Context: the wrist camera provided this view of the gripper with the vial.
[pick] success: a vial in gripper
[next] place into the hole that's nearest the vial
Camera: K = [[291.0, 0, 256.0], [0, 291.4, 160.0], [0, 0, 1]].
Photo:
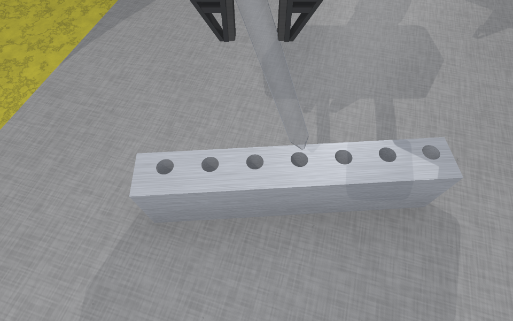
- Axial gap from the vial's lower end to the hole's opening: 25.2 mm
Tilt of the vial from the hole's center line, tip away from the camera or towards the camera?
Towards
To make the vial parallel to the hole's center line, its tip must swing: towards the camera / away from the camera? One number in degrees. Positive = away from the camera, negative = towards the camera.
+2
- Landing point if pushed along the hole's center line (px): [297, 170]
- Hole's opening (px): [299, 159]
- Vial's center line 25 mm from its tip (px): [291, 114]
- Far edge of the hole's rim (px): [301, 152]
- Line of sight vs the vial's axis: 40°
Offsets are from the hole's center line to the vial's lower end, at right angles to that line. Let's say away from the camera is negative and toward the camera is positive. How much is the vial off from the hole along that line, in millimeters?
+8.1 mm
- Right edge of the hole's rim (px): [307, 161]
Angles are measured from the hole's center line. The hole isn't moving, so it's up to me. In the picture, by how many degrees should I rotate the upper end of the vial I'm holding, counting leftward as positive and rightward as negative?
-20°
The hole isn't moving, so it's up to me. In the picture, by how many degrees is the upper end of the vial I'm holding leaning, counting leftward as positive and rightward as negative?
20°
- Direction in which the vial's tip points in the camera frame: [0.33, 0.58, 0.75]
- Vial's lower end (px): [302, 147]
